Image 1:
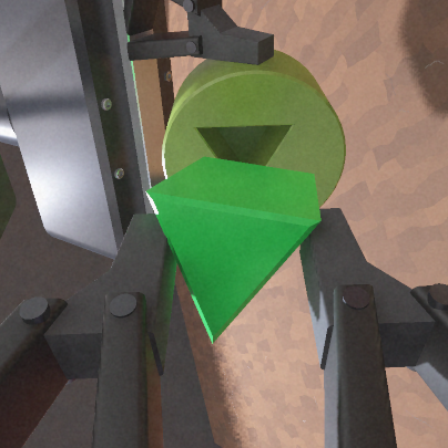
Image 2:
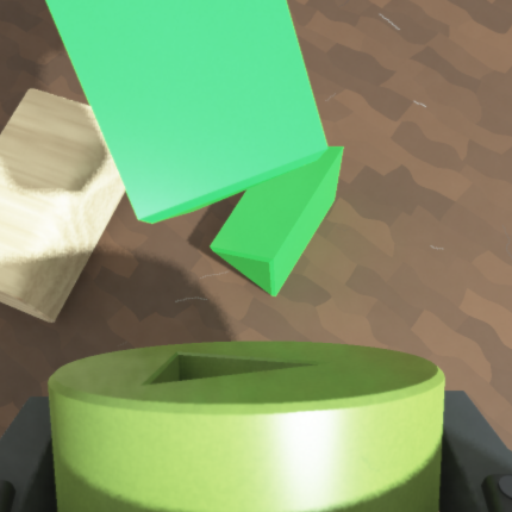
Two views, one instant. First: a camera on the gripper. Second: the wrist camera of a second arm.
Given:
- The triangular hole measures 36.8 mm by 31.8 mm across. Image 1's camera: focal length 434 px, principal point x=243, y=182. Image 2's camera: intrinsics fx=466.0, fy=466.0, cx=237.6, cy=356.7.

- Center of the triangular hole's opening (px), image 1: x=244, y=151
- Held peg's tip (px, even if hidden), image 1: x=254, y=195
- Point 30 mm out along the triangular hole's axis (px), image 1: x=248, y=191
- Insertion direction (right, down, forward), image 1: [-0.04, -0.51, 0.86]
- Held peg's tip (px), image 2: x=220, y=198
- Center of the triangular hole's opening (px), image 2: x=220, y=364
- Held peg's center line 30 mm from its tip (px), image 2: x=156, y=22
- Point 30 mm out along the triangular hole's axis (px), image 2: x=216, y=203
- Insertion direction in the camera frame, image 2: [0.02, 0.99, 0.14]
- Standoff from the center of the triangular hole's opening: 31.1 mm
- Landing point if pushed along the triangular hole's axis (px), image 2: x=224, y=362
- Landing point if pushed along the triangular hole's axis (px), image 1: x=249, y=153

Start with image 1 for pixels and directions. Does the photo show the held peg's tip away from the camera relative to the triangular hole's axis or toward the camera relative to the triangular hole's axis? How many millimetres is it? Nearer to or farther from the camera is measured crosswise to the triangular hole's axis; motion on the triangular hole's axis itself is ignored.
Away, 0.9 mm

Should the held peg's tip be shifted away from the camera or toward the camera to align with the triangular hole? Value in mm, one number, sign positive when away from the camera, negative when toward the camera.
-0.9

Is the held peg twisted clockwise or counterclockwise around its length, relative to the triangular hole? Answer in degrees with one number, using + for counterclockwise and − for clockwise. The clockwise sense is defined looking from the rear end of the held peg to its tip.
-8

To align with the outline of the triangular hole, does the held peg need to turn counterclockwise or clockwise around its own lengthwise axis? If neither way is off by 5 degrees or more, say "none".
Counterclockwise

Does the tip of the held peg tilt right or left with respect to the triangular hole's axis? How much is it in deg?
Right, 8 degrees

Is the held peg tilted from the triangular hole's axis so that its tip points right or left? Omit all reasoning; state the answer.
Right

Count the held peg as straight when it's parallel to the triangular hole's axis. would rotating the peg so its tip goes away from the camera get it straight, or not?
no

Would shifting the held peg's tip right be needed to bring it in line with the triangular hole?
No
